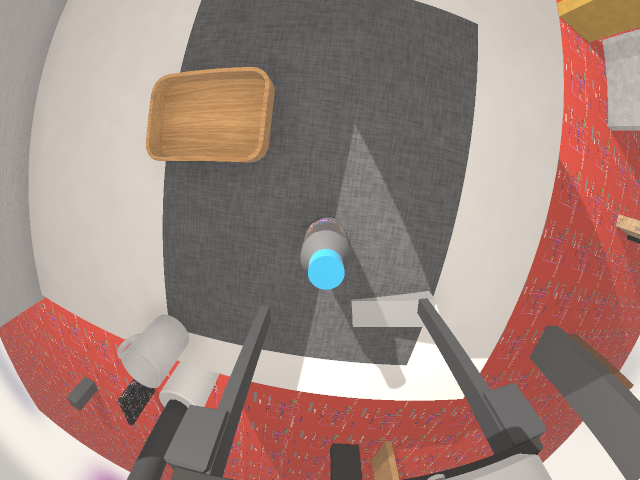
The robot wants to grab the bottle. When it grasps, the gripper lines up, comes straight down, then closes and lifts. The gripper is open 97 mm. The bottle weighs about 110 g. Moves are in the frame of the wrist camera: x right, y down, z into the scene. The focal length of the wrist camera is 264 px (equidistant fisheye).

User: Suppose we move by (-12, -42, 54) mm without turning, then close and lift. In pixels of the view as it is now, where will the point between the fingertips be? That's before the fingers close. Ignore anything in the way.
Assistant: (325, 244)

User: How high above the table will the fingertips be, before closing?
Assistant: 91 mm

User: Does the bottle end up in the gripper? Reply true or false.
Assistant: false

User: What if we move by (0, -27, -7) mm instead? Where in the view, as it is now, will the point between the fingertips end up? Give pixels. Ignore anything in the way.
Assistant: (346, 271)

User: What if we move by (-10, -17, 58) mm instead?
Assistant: (326, 273)
